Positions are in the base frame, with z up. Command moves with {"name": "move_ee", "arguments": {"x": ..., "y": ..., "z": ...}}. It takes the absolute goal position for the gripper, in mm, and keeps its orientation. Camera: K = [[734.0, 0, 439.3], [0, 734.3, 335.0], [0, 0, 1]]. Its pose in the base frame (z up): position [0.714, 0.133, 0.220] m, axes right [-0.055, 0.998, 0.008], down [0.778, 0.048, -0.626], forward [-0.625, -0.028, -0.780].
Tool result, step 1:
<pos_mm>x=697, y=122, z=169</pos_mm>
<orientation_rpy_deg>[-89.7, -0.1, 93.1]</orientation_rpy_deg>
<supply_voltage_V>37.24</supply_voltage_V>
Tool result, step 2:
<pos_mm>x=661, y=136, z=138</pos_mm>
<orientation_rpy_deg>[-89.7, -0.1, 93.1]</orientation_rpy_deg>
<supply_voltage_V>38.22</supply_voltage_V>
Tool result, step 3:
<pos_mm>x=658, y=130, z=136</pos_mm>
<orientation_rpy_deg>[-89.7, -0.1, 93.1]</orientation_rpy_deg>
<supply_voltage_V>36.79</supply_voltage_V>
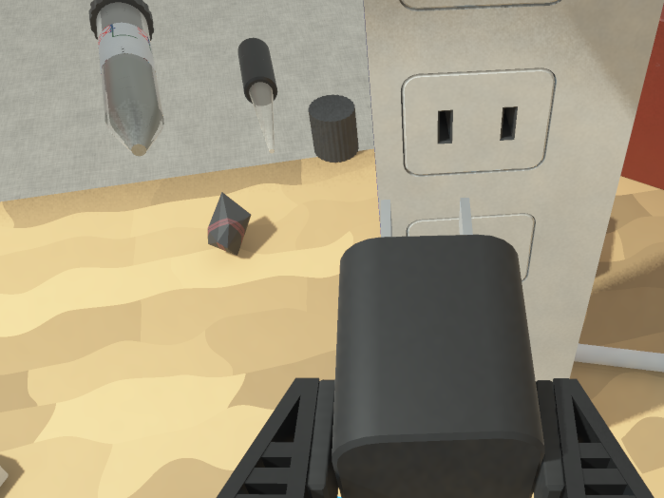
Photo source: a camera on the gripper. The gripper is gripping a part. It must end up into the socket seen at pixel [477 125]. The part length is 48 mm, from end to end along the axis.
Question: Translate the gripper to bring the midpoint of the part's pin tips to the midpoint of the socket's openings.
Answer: {"name": "move_ee", "arguments": {"x": 625, "y": 138, "z": 130}}

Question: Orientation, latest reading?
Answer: [-89.7, -0.1, 93.1]
